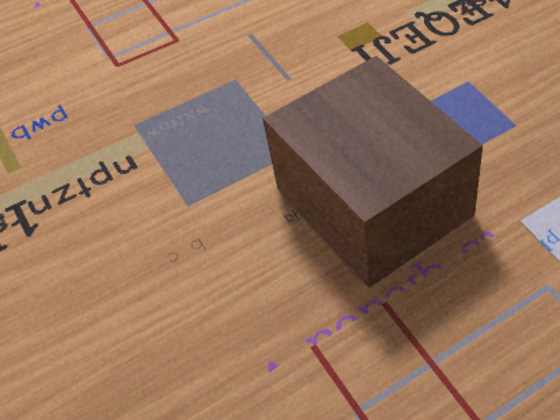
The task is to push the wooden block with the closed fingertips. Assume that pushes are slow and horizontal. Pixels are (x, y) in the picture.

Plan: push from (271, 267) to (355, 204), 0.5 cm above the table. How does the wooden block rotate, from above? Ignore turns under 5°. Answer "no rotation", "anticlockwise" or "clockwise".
no rotation
